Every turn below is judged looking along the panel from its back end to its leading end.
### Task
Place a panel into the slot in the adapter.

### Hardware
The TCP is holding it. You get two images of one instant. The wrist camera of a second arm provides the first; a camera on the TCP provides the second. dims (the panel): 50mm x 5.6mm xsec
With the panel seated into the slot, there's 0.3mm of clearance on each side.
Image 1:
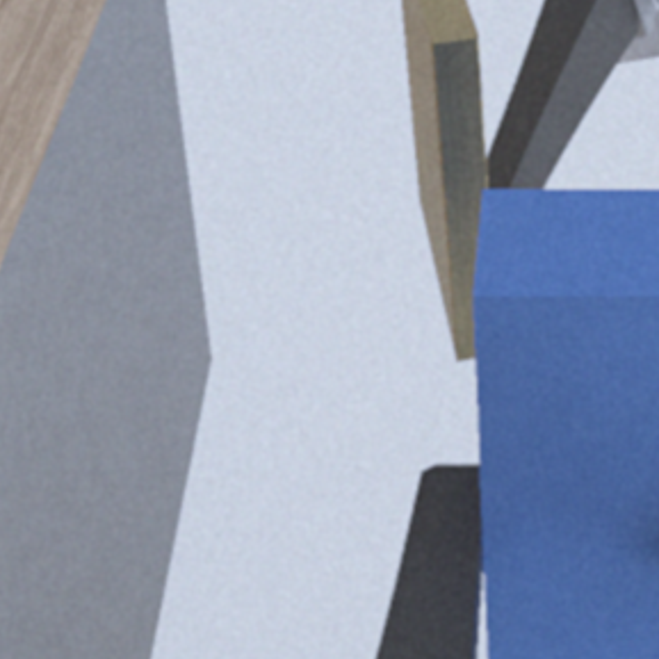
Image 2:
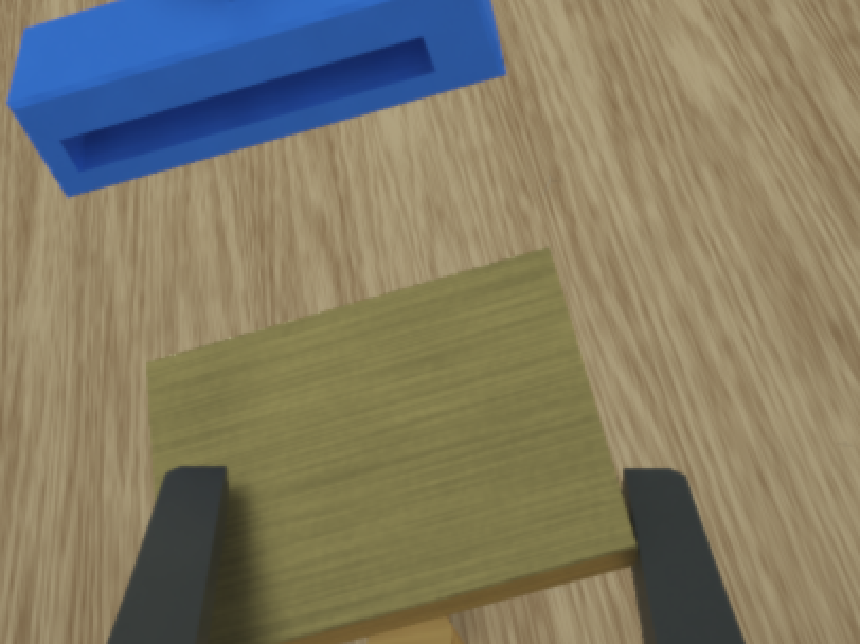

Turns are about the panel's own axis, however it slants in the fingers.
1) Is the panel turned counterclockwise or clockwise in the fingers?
counterclockwise
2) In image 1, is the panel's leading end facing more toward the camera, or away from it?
toward
